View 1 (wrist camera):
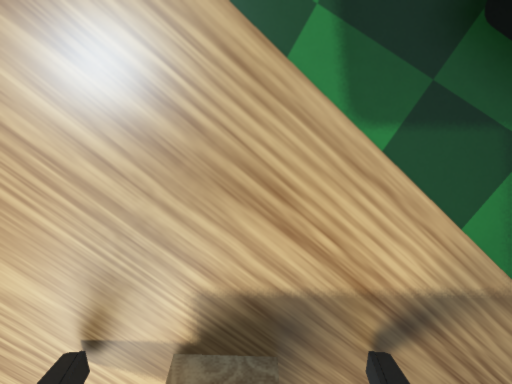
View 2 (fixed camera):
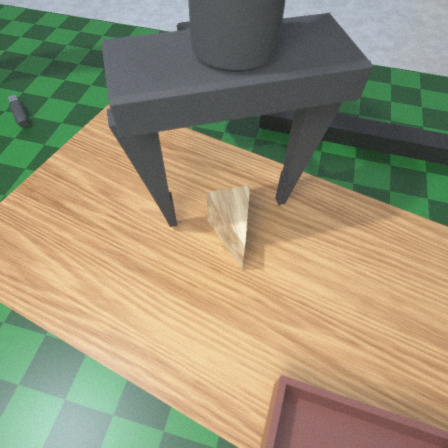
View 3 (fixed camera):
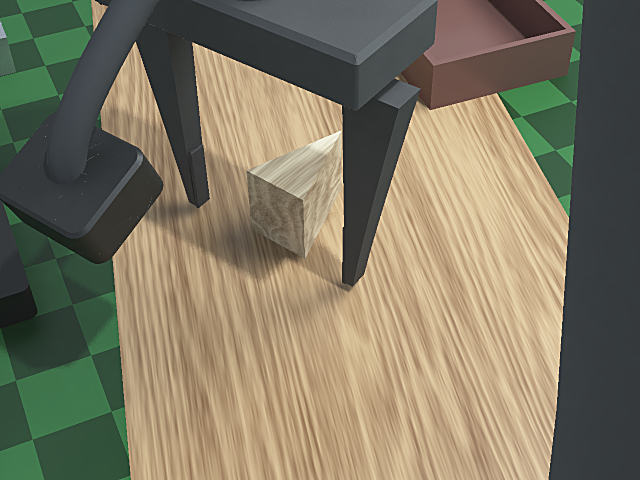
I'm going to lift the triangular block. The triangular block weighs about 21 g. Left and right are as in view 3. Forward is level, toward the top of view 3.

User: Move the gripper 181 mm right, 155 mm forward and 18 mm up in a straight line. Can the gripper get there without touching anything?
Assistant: No
